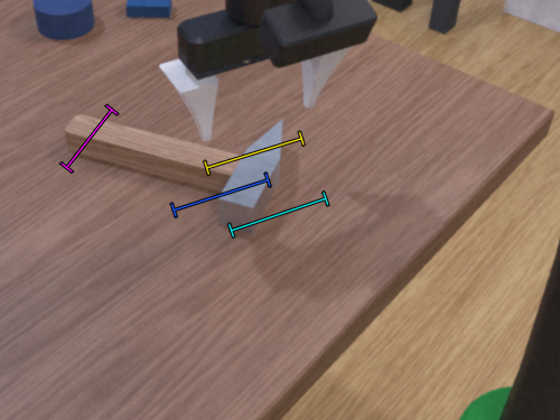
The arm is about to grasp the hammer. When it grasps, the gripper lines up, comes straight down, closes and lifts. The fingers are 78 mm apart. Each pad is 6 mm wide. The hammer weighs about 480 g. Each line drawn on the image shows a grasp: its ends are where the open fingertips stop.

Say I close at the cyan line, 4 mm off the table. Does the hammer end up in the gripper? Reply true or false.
false
